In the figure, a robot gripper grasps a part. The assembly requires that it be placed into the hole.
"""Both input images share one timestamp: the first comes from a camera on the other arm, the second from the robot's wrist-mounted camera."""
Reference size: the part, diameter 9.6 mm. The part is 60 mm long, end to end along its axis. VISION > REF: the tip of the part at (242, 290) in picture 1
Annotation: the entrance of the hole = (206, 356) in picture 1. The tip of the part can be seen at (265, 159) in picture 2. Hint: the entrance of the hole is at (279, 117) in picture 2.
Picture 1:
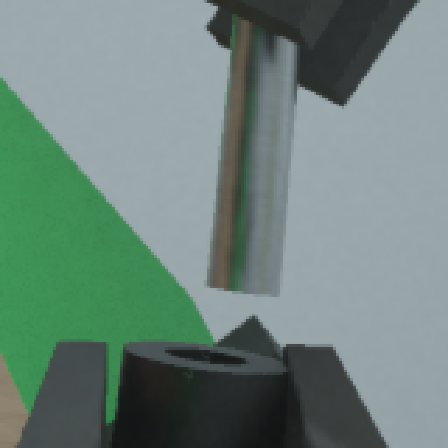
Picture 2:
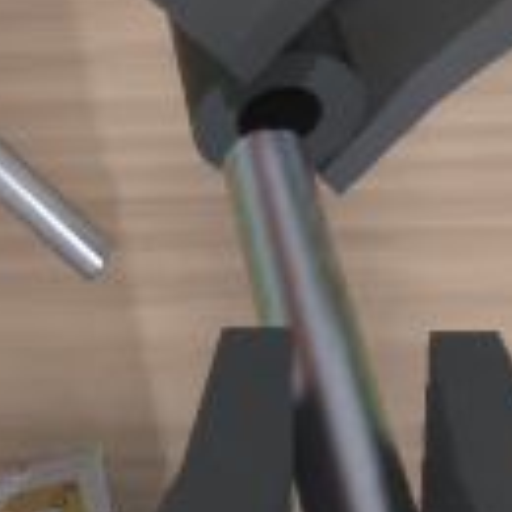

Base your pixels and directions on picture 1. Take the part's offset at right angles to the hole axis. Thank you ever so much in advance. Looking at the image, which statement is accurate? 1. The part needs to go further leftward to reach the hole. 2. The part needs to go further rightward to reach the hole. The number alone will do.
1
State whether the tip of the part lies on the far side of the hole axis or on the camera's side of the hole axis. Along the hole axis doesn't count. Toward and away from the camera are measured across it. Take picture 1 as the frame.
Far side
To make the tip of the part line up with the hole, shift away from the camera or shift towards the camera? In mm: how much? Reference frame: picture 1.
2 mm towards
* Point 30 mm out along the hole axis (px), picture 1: (230, 117)
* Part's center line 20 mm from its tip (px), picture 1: (257, 136)
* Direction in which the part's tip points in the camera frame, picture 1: [-0.12, 0.96, -0.24]
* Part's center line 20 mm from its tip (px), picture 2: (306, 314)
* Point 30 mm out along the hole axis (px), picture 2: (344, 339)
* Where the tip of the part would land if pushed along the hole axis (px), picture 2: (250, 106)
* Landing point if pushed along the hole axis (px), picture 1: (236, 357)
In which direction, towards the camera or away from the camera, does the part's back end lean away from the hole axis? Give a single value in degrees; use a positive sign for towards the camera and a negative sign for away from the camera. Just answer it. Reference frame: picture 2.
0
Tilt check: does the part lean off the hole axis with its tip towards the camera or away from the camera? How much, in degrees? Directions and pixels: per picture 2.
0°
